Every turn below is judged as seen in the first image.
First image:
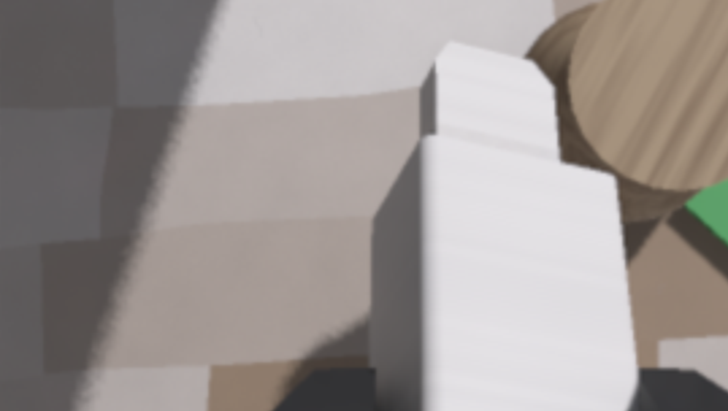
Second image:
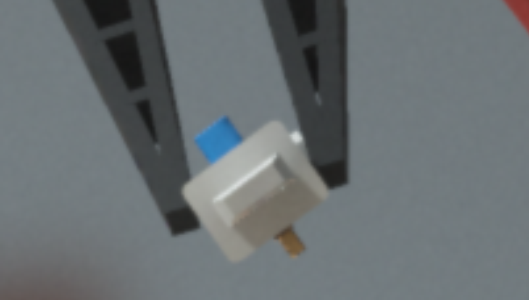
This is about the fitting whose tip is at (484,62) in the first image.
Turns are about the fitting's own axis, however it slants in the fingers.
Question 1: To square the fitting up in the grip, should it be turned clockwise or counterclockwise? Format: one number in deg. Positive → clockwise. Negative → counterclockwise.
-20
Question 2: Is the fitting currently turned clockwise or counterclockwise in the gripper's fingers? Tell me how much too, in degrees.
clockwise, 20°
